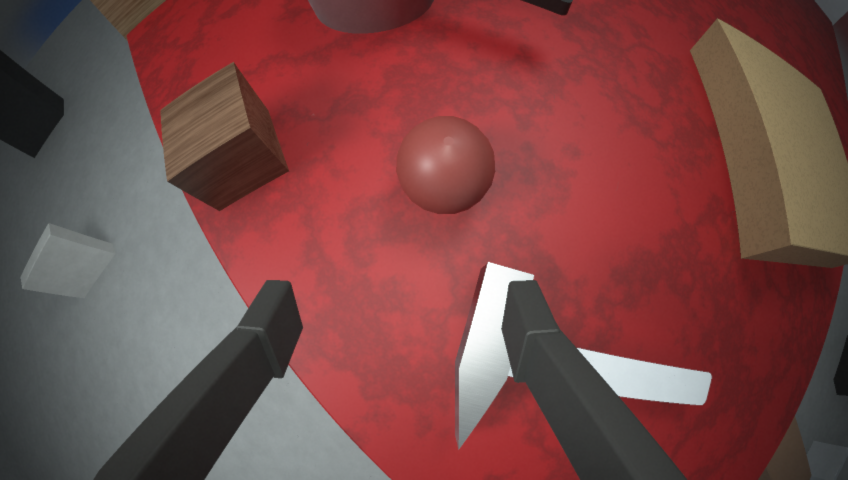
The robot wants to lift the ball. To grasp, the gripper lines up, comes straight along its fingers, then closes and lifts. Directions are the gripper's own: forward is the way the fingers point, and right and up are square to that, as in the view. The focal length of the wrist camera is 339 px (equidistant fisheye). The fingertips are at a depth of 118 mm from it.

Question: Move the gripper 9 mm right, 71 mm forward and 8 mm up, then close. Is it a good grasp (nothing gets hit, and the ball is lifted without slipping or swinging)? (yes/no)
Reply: no

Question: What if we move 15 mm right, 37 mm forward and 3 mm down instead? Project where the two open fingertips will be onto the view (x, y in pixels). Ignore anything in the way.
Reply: [353, 261] and [519, 260]

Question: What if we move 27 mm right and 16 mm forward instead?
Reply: [374, 282] and [559, 279]
